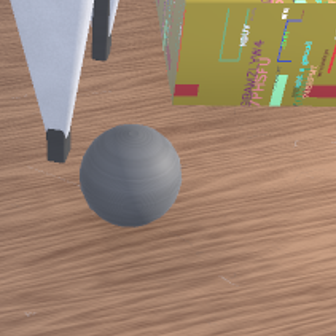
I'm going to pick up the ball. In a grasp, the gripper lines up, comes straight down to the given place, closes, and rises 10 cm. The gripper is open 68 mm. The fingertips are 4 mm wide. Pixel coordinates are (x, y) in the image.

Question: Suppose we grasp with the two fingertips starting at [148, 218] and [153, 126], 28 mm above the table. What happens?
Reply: It's held firmly, and lifts cleanly.
